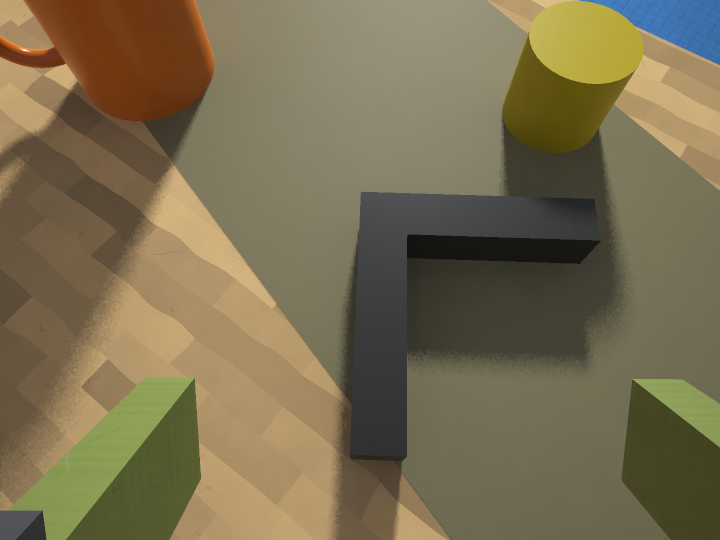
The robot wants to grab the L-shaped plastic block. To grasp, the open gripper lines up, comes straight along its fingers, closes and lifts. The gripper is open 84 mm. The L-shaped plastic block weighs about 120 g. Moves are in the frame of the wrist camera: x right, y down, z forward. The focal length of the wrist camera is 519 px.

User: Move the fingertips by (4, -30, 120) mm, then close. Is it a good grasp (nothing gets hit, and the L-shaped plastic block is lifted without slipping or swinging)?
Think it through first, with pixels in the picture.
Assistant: Open fingertips: (295, 273) and (490, 273)
Their height above the table: 41 mm
Way in: clear.
Between the pads: nothing. They close 10 mm short of it.
Answer: No

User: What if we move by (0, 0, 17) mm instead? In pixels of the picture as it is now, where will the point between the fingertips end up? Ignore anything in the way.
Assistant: (404, 404)
